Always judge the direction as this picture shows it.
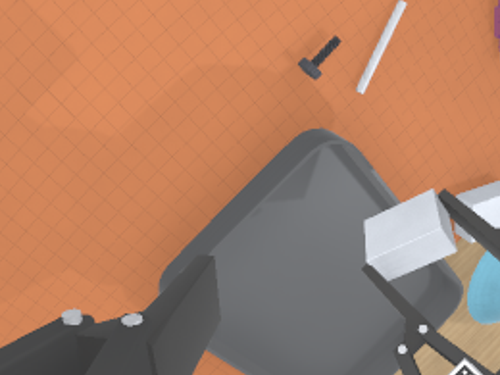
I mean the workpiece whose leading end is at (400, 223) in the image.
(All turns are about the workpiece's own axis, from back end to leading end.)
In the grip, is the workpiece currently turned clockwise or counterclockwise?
clockwise
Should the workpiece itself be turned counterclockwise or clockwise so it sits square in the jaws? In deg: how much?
counterclockwise, 31°
